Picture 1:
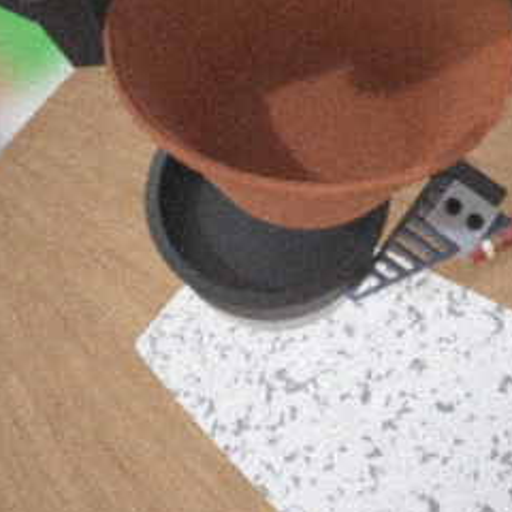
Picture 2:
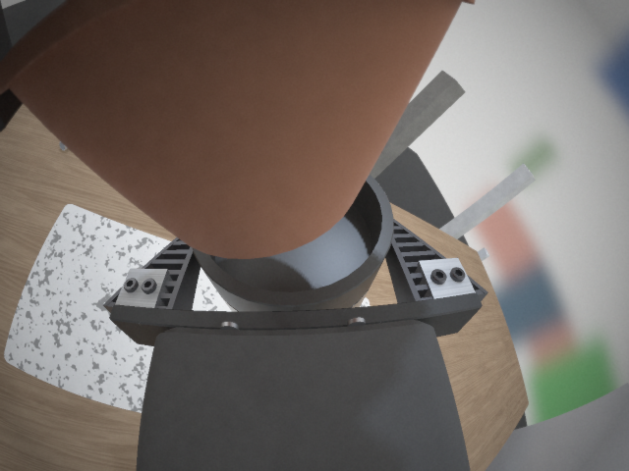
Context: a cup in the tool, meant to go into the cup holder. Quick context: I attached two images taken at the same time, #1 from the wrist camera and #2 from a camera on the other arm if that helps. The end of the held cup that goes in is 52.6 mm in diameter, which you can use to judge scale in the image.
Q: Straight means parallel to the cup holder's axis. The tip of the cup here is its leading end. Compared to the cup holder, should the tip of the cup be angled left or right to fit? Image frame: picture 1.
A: Right.
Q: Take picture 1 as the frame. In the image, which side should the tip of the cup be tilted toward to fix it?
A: Right
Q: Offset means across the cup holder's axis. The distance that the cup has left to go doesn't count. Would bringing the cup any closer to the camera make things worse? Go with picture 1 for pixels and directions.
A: No
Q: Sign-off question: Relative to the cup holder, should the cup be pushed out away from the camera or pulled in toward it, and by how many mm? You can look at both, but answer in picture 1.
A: In toward the camera, 2 mm
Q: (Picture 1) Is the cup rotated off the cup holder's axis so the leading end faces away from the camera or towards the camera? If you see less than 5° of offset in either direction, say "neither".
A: neither
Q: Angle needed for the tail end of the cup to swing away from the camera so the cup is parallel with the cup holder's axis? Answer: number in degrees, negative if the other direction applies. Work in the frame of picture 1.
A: 0
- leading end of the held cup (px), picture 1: (306, 131)
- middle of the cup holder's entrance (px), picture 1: (265, 183)
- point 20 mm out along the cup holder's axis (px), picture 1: (259, 152)
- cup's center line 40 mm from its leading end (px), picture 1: (314, 24)
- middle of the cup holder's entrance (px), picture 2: (290, 206)
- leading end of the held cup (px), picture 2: (256, 169)
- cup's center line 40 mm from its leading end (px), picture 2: (230, 10)
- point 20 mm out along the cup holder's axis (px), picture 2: (288, 161)
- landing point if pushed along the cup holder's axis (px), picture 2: (267, 229)
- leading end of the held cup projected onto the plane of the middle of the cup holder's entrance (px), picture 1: (307, 174)
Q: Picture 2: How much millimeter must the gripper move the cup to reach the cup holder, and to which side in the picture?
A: 9 mm to the right
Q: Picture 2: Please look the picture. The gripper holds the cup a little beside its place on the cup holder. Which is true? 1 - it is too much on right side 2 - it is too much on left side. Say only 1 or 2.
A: 2
